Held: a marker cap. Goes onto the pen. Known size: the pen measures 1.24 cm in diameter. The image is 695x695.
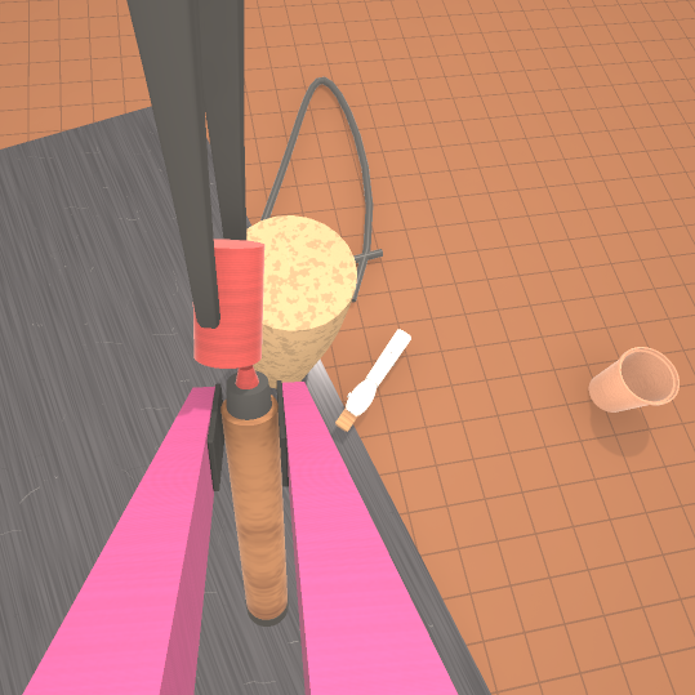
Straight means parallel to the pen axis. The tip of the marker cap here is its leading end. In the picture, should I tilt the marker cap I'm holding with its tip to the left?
No
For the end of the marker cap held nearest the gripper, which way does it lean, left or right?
right
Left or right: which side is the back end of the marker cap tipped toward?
Right
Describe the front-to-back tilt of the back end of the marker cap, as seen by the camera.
Leaning away from the camera
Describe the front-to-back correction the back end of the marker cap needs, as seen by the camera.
Leaning toward the camera
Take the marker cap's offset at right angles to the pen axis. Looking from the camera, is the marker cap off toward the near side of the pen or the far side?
Far side
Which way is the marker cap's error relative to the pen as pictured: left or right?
Left
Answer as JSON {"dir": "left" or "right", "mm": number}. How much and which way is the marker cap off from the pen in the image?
{"dir": "left", "mm": 4.3}
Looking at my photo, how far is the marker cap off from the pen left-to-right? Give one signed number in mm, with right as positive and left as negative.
-4.3 mm
